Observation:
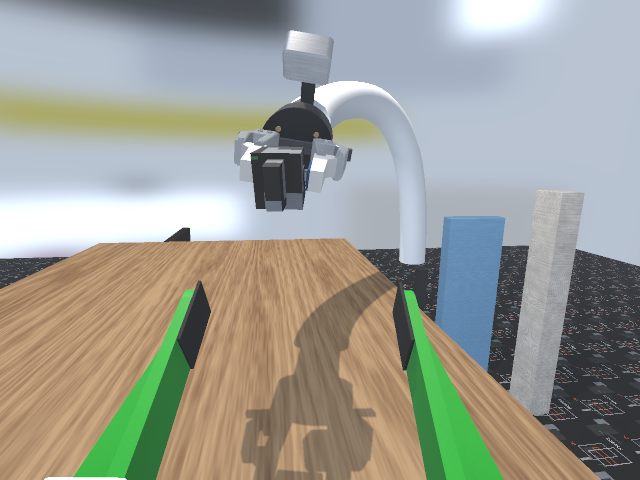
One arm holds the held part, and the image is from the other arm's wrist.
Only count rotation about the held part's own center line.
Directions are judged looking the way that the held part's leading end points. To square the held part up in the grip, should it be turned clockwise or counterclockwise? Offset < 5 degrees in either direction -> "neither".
counterclockwise
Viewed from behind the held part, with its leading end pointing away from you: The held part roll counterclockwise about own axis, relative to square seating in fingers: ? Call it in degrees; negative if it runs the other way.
-9
